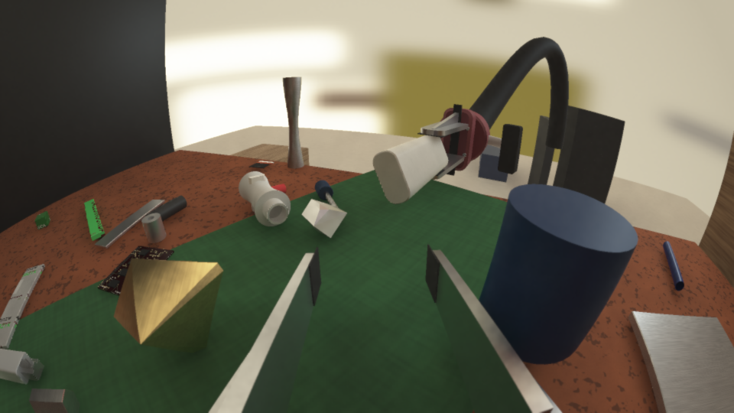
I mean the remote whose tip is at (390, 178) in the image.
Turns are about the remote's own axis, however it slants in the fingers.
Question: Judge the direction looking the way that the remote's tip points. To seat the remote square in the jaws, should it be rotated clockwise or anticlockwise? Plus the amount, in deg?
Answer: anticlockwise, 27 degrees

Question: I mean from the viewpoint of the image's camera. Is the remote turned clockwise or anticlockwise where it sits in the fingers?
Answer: anticlockwise

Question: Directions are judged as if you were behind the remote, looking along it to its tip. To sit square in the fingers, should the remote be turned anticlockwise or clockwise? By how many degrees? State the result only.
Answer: anticlockwise, 27 degrees

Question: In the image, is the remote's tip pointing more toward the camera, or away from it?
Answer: toward
